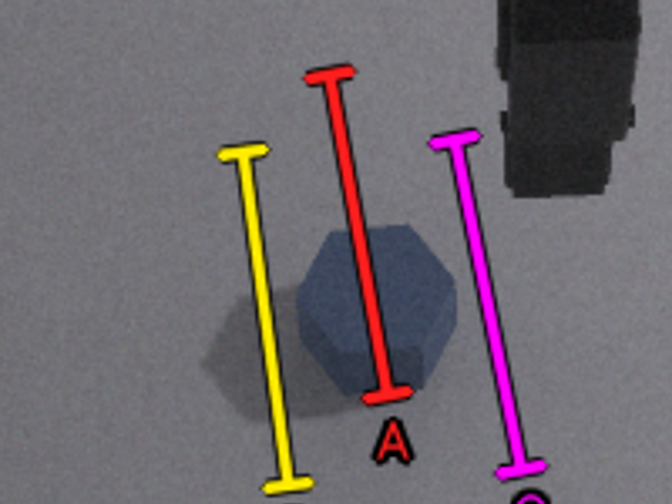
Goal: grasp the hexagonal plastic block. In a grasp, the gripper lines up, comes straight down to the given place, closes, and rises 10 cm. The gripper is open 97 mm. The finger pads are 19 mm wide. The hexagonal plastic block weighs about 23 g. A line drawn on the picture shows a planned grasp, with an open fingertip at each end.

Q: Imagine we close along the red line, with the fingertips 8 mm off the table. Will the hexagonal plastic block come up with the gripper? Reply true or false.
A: true
